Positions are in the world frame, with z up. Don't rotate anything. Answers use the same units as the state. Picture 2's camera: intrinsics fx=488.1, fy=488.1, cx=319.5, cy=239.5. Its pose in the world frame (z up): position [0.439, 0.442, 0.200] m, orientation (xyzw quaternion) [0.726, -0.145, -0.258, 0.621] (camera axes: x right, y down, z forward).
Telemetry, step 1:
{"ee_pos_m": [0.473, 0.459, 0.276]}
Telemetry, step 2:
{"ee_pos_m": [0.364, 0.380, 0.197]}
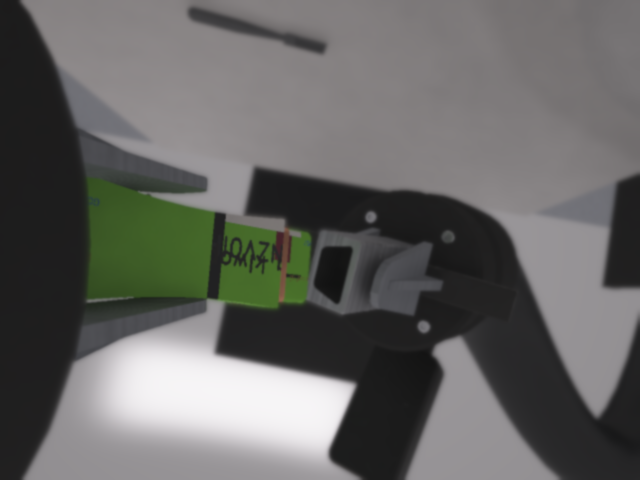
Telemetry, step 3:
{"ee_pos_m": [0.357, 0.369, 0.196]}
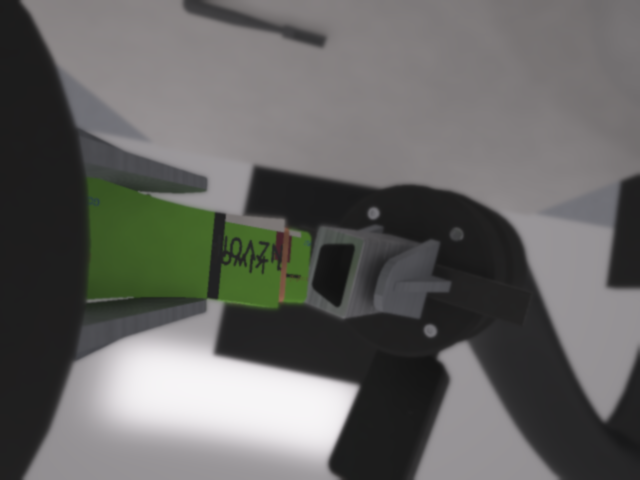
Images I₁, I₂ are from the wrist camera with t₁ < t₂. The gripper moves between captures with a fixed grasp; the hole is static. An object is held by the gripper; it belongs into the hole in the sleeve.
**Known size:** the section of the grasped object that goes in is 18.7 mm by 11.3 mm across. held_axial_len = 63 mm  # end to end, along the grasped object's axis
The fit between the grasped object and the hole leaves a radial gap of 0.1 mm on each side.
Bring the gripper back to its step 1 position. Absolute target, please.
[0.473, 0.459, 0.276]
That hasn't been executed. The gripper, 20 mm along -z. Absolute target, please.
[0.357, 0.369, 0.176]
